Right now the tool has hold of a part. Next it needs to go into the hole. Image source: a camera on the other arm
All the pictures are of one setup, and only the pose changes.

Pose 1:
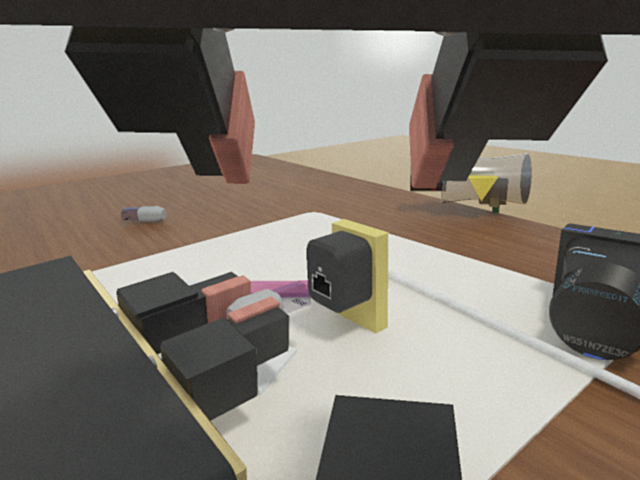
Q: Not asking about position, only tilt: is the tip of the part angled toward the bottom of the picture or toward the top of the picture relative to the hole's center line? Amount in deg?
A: 1 deg down
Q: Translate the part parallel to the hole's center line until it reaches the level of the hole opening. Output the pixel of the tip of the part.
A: [321, 286]

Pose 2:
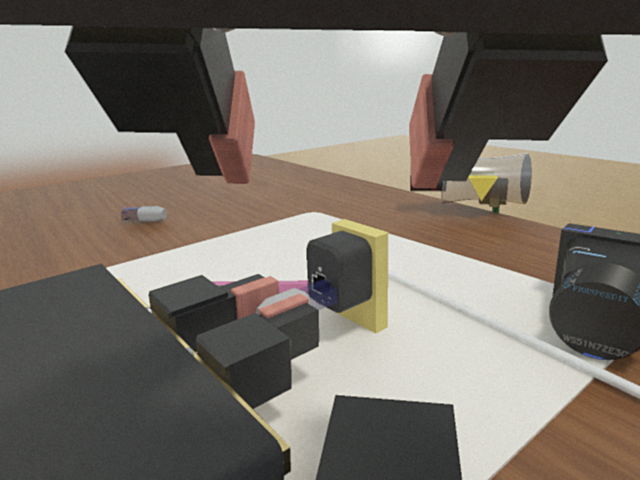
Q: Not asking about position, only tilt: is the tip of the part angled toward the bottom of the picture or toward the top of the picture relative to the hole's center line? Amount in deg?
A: 0 deg
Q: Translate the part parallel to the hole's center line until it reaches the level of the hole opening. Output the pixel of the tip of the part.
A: [329, 291]

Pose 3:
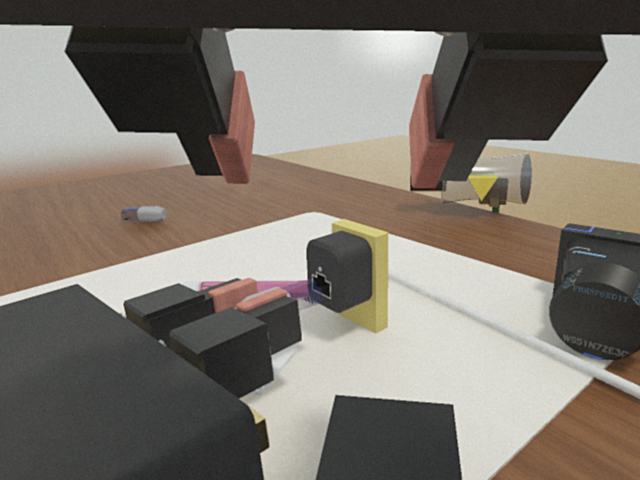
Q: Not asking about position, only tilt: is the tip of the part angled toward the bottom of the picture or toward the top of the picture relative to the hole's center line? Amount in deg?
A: 2 deg down
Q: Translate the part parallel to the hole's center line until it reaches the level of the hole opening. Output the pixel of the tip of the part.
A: [329, 285]

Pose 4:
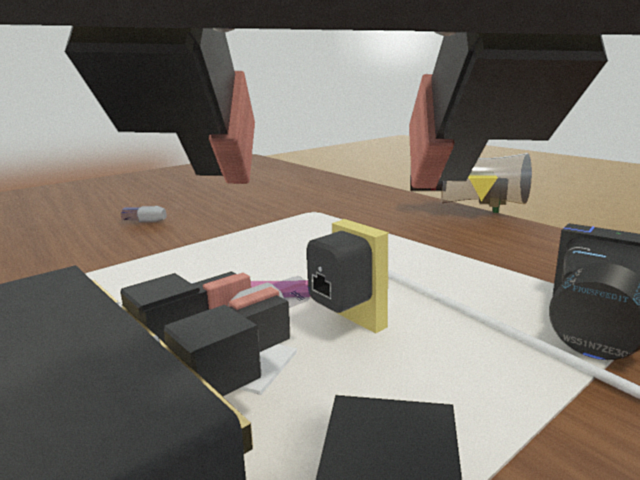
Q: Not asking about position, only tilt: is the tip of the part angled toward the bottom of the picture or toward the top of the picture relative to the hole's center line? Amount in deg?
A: 0 deg
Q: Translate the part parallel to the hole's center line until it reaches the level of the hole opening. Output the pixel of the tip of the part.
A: [315, 282]

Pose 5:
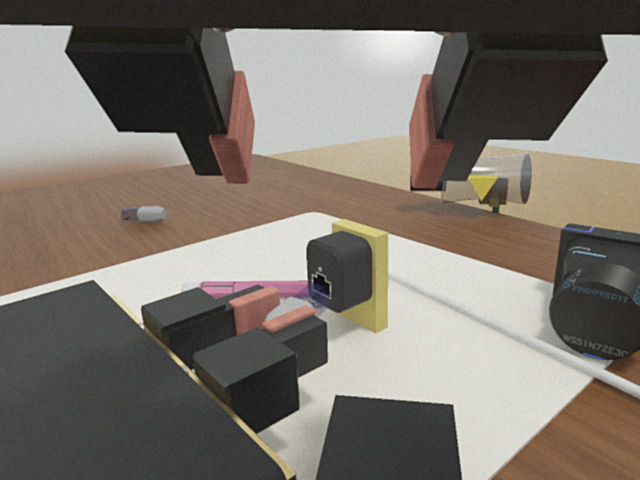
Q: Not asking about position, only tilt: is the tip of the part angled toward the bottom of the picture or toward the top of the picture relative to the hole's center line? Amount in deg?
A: 12 deg up
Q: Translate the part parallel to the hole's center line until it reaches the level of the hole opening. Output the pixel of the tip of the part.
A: [333, 290]

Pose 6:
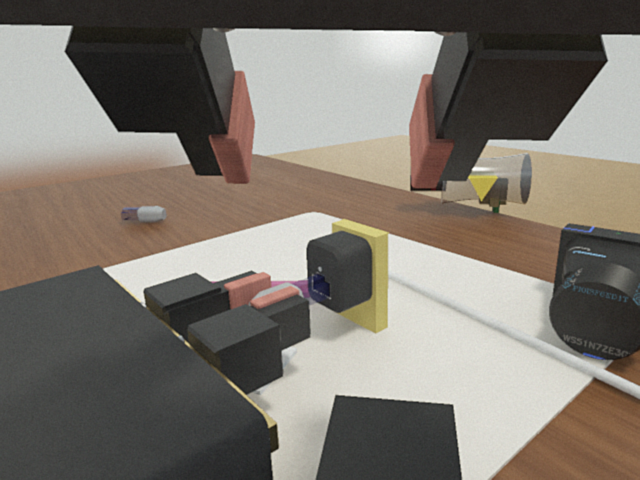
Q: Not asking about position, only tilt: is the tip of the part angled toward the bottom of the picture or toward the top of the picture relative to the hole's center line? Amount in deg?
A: 0 deg
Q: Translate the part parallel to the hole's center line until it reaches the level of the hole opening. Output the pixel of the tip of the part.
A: [321, 286]

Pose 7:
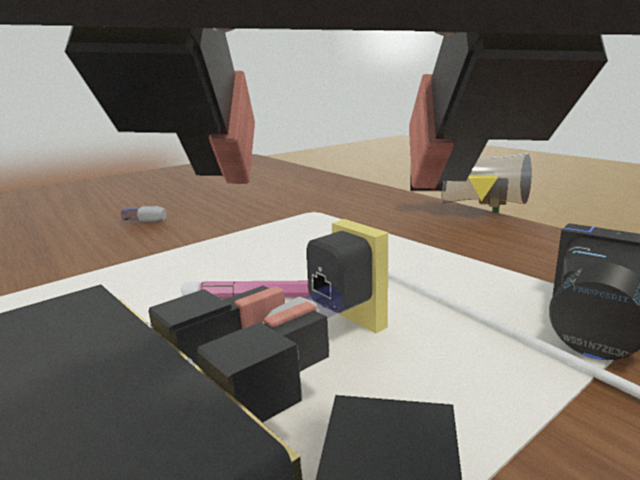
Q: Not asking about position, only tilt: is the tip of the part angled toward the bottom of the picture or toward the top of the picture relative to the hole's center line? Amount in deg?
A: 4 deg up
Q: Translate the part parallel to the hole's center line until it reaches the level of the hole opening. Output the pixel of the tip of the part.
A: [341, 295]

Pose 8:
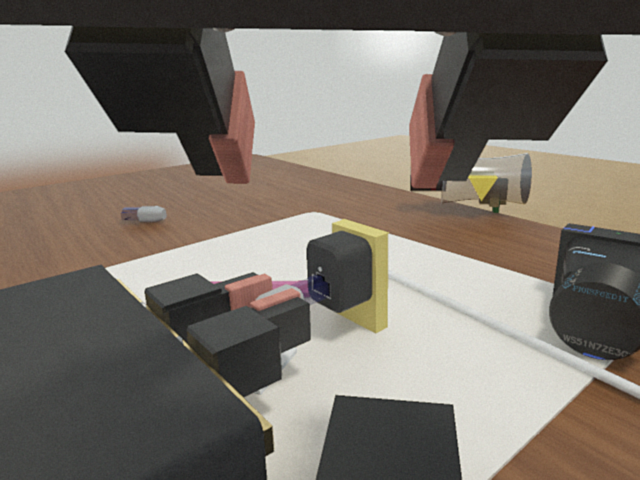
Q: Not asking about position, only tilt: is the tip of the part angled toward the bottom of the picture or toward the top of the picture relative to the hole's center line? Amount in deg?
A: 2 deg up
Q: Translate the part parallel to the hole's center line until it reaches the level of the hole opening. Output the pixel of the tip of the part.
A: [321, 286]
